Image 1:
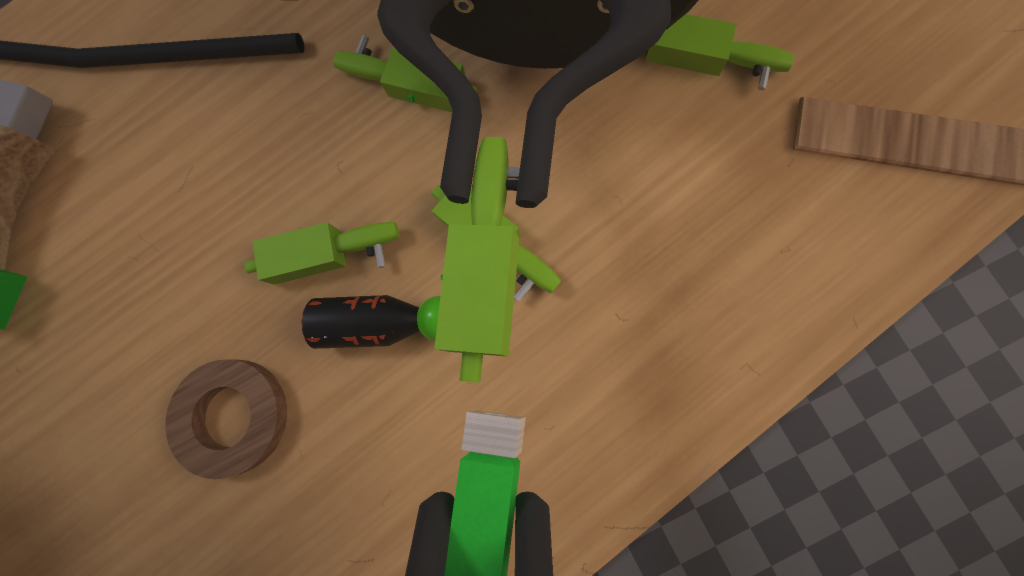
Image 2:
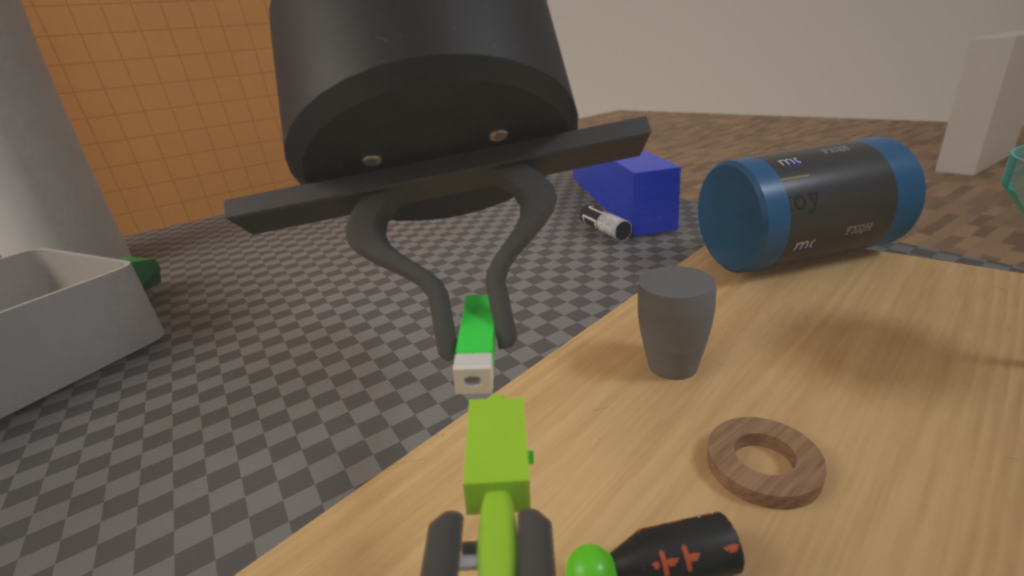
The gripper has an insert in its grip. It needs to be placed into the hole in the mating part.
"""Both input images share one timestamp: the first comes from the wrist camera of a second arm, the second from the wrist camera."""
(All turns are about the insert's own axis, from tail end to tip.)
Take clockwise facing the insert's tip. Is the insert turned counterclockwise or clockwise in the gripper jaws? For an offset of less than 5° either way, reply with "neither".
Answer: neither
